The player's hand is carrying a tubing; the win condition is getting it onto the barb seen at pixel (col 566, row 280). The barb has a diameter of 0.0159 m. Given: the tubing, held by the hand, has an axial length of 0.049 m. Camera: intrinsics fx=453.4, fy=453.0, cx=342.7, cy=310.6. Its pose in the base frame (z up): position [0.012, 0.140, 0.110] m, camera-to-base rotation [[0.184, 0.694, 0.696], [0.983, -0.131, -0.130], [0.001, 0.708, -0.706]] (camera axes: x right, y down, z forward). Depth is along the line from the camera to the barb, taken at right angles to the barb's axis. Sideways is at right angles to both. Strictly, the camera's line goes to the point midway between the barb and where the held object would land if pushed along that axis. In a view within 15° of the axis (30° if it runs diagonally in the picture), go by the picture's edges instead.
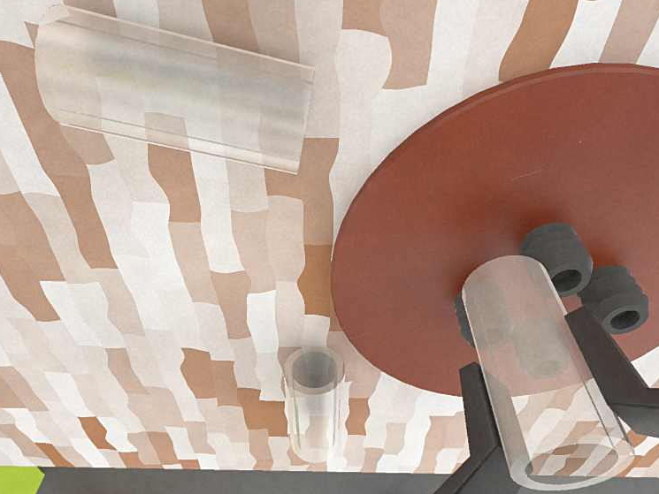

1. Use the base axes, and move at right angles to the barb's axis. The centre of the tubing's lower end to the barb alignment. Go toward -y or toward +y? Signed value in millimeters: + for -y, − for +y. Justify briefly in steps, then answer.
Move to the right ≈ 14.5 mm, along [-0.37, 0.93, 0.00]
Move away from the viewer ≈ 8.1 mm, along [0.93, 0.37, 0.00]
y: 14.5 × 0.93 + 8.1 × 0.37 = 16.5 mm
Final answer: -16.5
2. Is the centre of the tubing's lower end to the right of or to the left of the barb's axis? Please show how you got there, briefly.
Leading end at (503, 287), barb at (566, 280)
Gap along the axis ≈ 1.6 mm
Pushed straight on, it lands at (502, 283)
Its miss has a component of 59.1 px to the left
Scale that way ≈ 4.09 px/mm
Offset = 59.1 / 4.09 = 14.4 mm
Final answer: Left
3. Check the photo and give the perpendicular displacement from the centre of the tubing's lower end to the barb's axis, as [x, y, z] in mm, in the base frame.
[2.1, 16.4, 0.0]
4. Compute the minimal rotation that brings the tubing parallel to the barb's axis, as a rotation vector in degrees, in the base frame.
[0, 0, 0]
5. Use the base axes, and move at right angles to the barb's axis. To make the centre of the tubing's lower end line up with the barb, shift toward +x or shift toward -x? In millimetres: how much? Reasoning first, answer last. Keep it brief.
Move to the right ≈ 14.5 mm, along [-0.37, 0.93, 0.00]
Move away from the viewer ≈ 8.1 mm, along [0.93, 0.37, 0.00]
x: 14.5 × -0.37 + 8.1 × 0.93 = 2.2 mm
Final answer: +x, 2.2 mm
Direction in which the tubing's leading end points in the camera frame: [0.00, -0.71, 0.71]
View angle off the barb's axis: 48 degrees
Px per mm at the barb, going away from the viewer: 2.6
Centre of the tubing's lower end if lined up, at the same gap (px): (568, 284)
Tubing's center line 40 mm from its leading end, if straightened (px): (554, 421)
